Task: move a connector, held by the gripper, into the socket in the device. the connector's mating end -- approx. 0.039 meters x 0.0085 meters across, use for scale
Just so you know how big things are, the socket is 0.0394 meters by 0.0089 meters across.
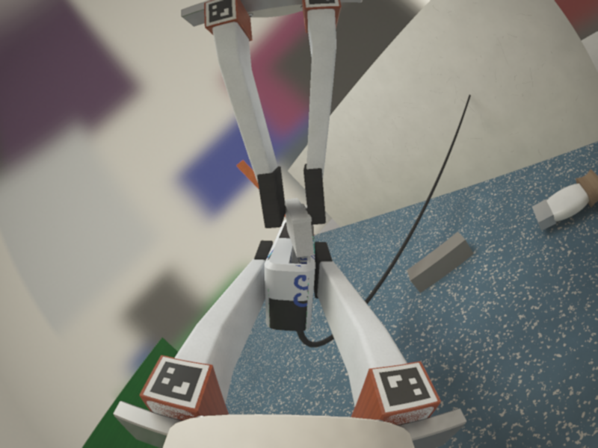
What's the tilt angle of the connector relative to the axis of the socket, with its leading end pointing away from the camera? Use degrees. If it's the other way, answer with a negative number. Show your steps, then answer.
If it were straight, the connector would be seen about 71° from end-on
It's seen about 66° from end-on
Its rear end leans 71 - 66 = 5° toward the camera, so its leading end points away from the camera
Answer: 5

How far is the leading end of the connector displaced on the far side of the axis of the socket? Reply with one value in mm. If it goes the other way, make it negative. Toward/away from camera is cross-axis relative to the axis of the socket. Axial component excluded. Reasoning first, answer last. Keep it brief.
Leading end at [298, 241], socket at [299, 249]
Gap along the axis ≈ 3.5 mm
Pushed straight in, it lands at [298, 247]
Its miss has a component of 2.4 px away from the camera
Scale that way ≈ 0.62 px/mm
Offset = 2.4 / 0.62 = 3.9 mm
Answer: 3.9

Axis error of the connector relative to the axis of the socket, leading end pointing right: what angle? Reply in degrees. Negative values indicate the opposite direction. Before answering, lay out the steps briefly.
Leading end at [298, 241]
10 mm back along its center line: [297, 224]
If it were straight, that would be at [299, 224]
The difference has a component of 2.4 px left
At about 1.81 px/mm, that's 2.4 / 1.81 = 1.3 mm
Its rear end leans asin(1.3 / 10) = 7° that way, so its leading end points right
Answer: 7

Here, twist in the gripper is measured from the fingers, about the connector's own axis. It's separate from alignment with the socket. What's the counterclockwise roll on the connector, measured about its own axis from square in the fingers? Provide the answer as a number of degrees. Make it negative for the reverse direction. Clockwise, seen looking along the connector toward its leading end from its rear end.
12

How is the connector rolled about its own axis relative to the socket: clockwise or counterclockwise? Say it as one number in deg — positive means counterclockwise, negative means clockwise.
12

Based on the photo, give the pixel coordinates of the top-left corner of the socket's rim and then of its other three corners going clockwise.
[294, 238], [308, 238], [307, 264], [288, 263]

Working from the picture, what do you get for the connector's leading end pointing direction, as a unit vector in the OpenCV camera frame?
[0.10, 0.93, 0.34]
